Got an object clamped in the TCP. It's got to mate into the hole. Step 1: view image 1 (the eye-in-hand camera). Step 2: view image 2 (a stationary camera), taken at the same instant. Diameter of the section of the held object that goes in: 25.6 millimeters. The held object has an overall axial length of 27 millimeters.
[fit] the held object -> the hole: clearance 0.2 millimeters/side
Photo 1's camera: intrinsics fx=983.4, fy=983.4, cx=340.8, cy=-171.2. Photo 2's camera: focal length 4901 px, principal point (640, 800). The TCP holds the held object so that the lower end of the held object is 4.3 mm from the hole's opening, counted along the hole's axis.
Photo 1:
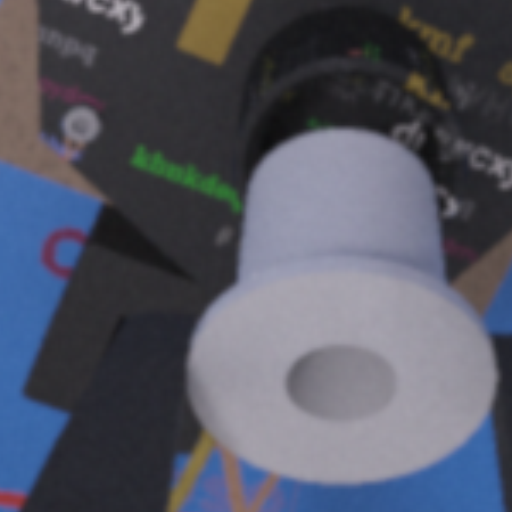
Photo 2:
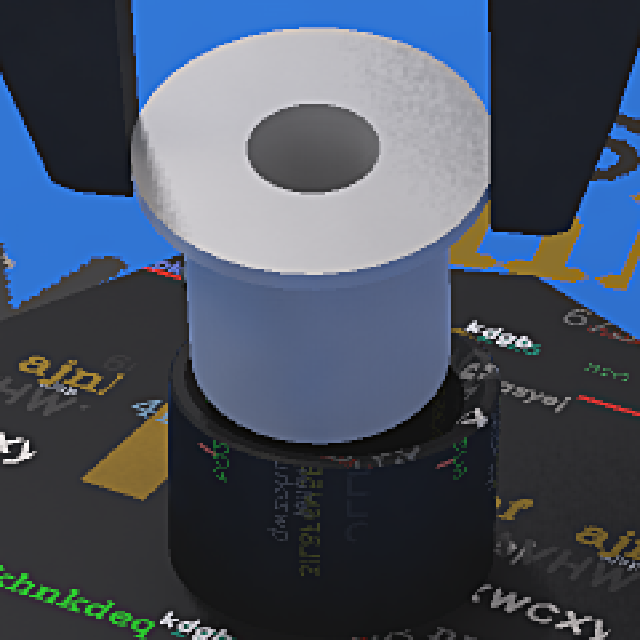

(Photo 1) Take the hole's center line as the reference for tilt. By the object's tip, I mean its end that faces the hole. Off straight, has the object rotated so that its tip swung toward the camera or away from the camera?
Toward the camera
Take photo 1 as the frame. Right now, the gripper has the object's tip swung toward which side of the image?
Right
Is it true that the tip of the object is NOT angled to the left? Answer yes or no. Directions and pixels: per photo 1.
yes
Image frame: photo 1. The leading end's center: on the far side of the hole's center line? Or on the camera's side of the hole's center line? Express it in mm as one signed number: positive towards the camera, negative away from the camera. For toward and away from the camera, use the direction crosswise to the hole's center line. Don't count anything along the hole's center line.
-2
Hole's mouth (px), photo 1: (350, 169)
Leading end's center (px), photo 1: (341, 203)
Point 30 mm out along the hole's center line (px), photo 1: (360, 310)
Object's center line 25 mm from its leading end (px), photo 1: (341, 370)
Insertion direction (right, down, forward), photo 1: [-0.03, -0.18, 0.98]
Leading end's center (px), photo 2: (320, 351)
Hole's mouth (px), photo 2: (335, 376)
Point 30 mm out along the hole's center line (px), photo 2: (341, 107)
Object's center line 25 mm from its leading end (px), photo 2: (313, 161)
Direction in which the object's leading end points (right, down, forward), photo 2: [-0.02, 0.65, 0.76]
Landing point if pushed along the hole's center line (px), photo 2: (320, 389)
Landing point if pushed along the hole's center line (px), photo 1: (340, 186)
